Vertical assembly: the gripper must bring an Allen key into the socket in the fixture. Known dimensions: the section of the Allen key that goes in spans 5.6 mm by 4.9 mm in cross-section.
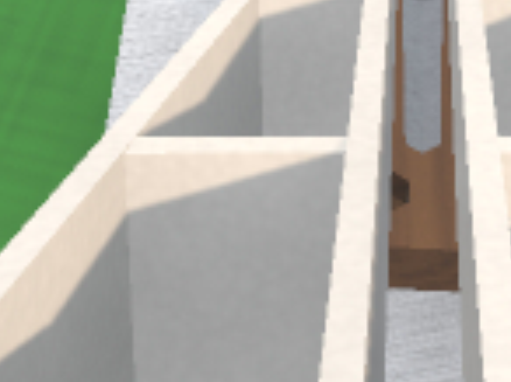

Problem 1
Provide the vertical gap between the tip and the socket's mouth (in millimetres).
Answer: 13.9 mm

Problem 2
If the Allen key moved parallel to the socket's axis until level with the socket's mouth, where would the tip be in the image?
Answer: x=411, y=182

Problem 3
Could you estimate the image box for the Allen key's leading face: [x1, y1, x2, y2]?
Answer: [405, 118, 440, 153]

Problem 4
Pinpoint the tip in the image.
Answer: x=422, y=135

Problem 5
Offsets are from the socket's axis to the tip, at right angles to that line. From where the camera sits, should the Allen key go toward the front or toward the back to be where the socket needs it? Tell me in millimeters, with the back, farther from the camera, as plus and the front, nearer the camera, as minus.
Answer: -1.9 mm

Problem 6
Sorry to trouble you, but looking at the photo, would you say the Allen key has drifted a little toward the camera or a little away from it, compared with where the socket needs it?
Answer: away

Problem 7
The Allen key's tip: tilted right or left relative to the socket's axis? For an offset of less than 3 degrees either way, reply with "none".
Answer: right

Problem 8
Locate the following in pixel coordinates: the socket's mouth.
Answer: x=392, y=190

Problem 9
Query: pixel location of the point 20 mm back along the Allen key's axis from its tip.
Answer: x=422, y=57

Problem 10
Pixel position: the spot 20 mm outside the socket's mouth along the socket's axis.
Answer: x=407, y=121
